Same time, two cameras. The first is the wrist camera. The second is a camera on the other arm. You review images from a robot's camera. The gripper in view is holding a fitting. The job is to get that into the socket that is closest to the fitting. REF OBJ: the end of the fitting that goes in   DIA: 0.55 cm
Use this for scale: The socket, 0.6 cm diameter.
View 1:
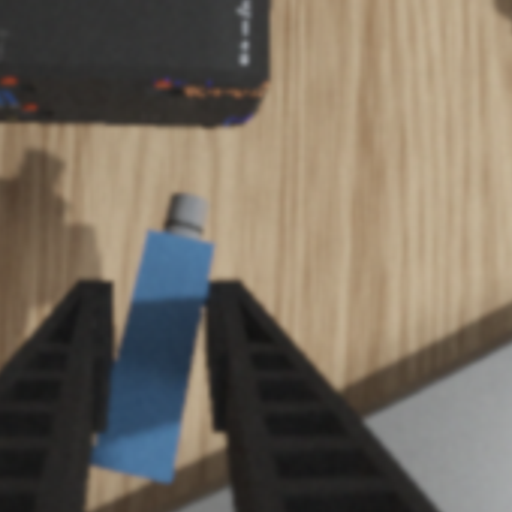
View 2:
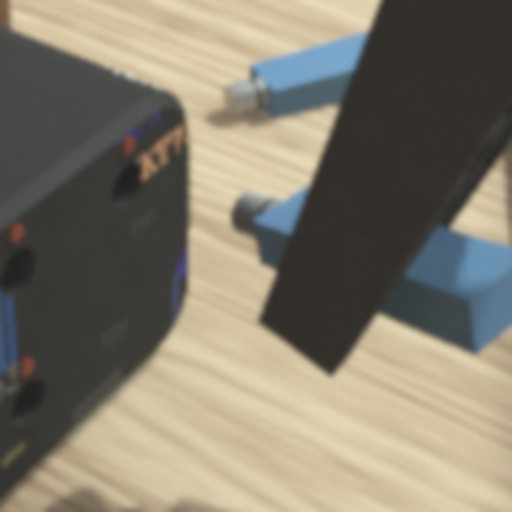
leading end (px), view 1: (189, 199)
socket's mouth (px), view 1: (162, 91)
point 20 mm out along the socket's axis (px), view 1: (157, 239)
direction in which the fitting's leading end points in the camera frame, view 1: [0.21, -0.96, 0.20]
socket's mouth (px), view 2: (127, 184)
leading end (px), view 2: (246, 212)
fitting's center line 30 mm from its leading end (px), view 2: (448, 284)
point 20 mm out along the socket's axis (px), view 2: (266, 245)
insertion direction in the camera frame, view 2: [-0.83, -0.32, 0.45]
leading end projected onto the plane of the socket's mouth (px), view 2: (147, 169)
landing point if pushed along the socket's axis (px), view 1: (193, 93)

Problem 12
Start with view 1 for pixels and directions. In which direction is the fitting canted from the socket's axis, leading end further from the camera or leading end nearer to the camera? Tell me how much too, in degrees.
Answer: further, 13°

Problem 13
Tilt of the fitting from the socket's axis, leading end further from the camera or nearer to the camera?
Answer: further

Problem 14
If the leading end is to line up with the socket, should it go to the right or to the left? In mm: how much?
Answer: left, 4 mm

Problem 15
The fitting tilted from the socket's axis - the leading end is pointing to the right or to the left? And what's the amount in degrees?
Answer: right, 10°

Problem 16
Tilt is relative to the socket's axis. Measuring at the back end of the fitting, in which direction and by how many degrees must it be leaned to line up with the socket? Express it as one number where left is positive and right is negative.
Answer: -10°

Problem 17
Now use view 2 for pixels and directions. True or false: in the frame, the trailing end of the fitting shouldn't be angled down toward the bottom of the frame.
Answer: False

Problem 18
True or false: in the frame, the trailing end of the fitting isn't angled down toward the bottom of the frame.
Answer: True
